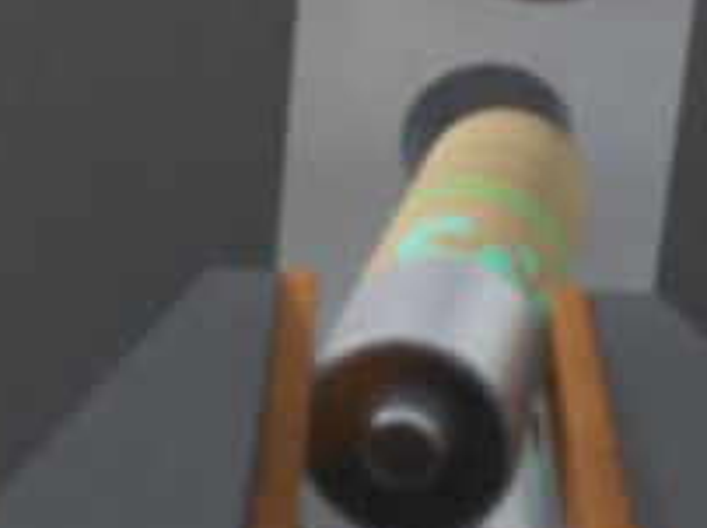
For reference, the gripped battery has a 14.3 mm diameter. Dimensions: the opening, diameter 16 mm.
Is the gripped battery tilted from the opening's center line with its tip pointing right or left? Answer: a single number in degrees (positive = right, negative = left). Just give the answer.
10
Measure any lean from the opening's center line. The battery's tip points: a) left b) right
b
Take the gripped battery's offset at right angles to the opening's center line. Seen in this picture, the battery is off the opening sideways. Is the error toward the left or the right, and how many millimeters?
Toward the right, 1.2 mm
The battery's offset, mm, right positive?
1.2 mm
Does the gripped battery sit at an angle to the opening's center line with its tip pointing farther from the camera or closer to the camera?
Farther
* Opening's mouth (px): x=488, y=146
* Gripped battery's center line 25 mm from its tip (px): x=464, y=294
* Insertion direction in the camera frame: [0.05, -0.29, 0.96]
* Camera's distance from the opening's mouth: 18.2 cm
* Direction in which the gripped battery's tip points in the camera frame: [0.23, -0.21, 0.95]
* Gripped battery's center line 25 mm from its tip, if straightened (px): x=525, y=321
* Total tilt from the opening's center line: 11°
